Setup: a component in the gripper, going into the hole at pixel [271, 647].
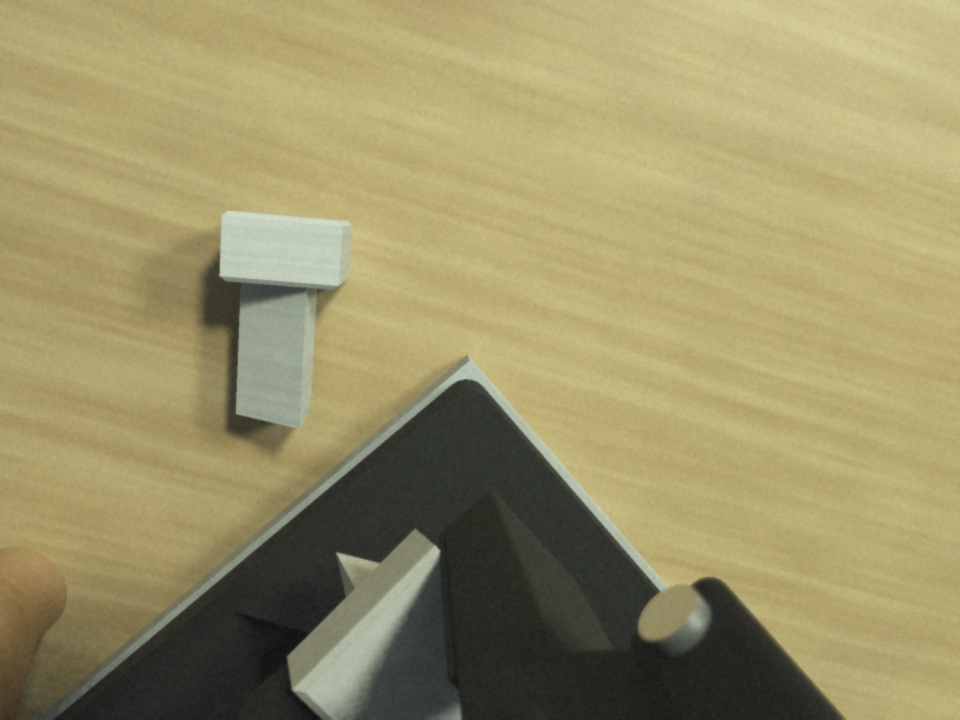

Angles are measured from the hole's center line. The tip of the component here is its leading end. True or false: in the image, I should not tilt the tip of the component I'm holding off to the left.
True

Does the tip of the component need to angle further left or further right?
Further right

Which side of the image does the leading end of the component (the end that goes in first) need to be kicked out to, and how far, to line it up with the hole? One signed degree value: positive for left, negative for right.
-9°

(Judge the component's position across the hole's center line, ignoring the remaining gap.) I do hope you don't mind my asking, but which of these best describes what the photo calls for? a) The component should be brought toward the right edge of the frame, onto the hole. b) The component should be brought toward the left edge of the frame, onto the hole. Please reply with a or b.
b

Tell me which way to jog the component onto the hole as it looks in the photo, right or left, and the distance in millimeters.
Left, 16.9 millimeters

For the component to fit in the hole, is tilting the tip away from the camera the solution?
No

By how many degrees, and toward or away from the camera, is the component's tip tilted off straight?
14 degrees, away from the camera.

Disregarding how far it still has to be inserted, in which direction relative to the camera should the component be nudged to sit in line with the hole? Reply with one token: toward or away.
away

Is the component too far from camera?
No
